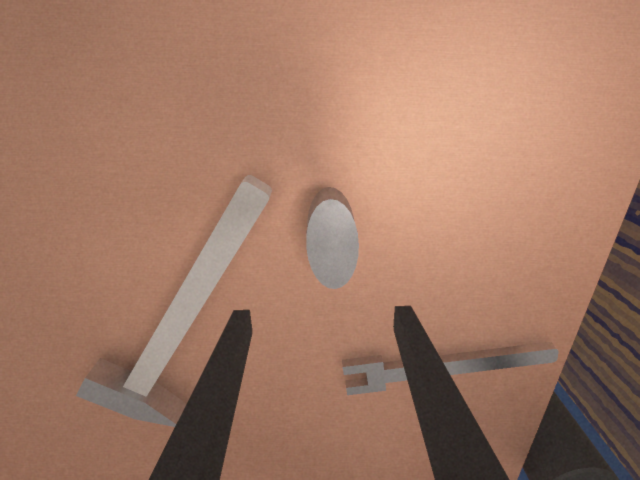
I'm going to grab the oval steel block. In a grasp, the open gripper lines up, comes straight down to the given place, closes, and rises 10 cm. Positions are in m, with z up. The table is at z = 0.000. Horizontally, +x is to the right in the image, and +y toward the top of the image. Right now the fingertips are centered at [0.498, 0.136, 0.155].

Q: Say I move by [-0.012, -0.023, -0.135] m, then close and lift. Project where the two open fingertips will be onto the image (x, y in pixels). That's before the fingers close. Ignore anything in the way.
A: [265, 238] and [343, 236]

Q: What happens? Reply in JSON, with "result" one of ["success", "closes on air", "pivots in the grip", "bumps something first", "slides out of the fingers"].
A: {"result": "bumps something first"}
